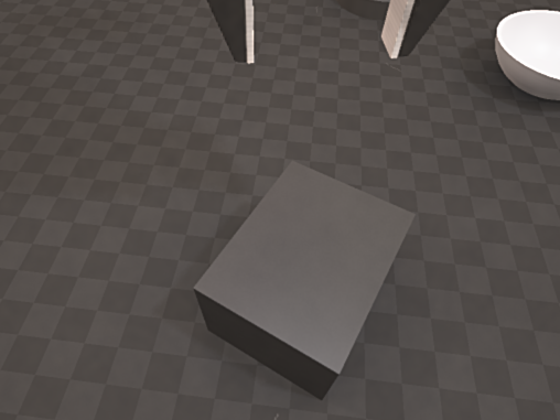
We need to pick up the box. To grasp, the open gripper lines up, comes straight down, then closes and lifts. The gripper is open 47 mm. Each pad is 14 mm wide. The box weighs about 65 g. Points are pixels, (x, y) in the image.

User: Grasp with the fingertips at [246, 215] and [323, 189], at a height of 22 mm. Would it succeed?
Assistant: No
